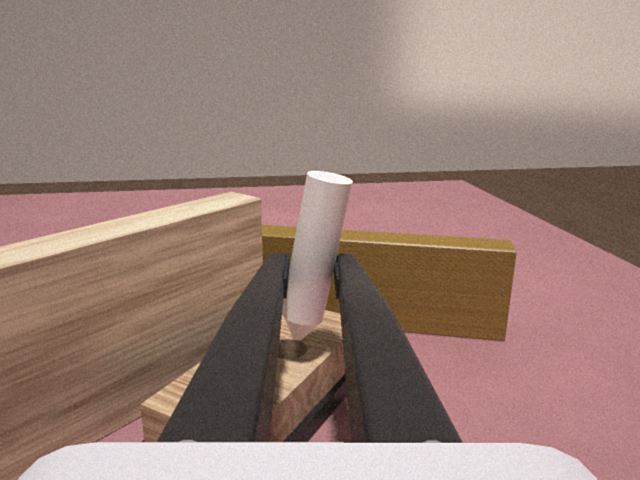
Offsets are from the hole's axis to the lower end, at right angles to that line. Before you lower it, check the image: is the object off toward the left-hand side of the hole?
No

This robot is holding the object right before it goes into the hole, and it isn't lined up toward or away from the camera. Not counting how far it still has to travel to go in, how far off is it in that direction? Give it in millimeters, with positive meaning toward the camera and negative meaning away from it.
+8 mm

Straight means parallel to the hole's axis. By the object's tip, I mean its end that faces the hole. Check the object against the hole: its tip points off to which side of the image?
Left
